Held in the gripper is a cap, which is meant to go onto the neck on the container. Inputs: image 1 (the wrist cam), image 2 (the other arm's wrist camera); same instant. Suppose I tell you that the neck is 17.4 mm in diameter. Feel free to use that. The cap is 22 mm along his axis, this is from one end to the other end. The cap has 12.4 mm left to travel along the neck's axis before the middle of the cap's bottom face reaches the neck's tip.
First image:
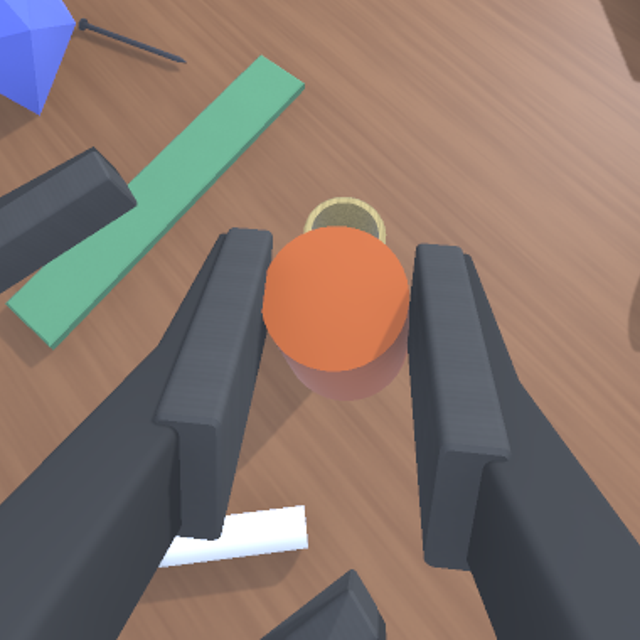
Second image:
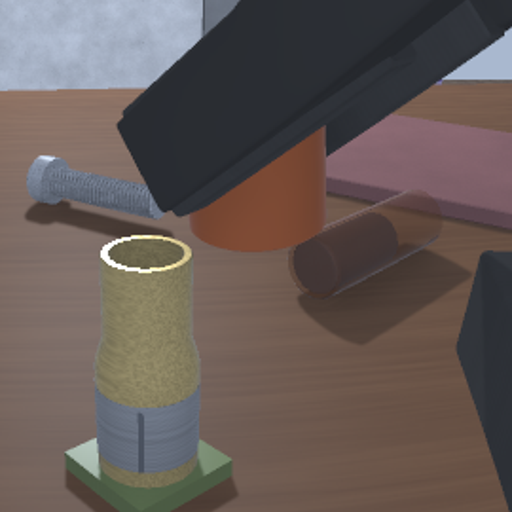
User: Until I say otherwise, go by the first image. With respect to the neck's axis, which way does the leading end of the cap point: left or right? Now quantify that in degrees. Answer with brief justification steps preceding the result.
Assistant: Leading end at (345, 335)
20 mm back along its center line: (335, 299)
If it were straight, that would be at (349, 302)
The difference has a component of 14.4 px left
At about 6.58 px/mm, that's 14.4 / 6.58 = 2.2 mm
Its top leans asin(2.2 / 20) = 6° that way, so its leading end points right
=> Right, 6°

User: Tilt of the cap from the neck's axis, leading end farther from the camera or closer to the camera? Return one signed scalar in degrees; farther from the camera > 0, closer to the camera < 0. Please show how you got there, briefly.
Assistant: Leading end at (345, 335)
20 mm back along its center line: (335, 299)
If it were straight, that would be at (349, 302)
The difference has a component of 1.4 px farther from the camera
At about 6.46 px/mm, that's 1.4 / 6.46 = 0.2 mm
Its top leans asin(0.2 / 20) = 1° that way, so its leading end points closer to the camera
=> -1

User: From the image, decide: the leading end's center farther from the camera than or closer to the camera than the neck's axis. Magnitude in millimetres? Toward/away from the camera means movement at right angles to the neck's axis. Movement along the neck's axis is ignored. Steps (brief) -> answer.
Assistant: The first image: leading end at (345, 335), neck at (344, 233)
The second image: leading end at (257, 220), neck at (146, 252)
Let g be the gap along the axis, d the offset away from the first image's camera, and s the offset to the right in the first image
s ≈ 1.9 mm
In the first image it looks -17.8 mm out along the axis: 0.37 g + 0.93 d - 0.02 s = -17.8
In the second image it looks 4.9 mm out along the axis: 0.92 g + 0.29 d + 0.28 s = 4.9
Solving: g = 12.3 mm, d = -24.0 mm
=> Closer, 24.0 mm
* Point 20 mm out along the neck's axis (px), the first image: (347, 193)
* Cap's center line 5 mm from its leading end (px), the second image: (256, 192)
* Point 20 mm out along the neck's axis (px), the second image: (145, 148)
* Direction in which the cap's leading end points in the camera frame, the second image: [0.09, 0.95, 0.31]
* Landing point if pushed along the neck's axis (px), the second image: (255, 289)
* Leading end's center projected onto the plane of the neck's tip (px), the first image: (343, 351)

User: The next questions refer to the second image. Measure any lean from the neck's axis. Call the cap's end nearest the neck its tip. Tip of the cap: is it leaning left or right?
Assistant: Right.

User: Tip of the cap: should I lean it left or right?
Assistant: Left.
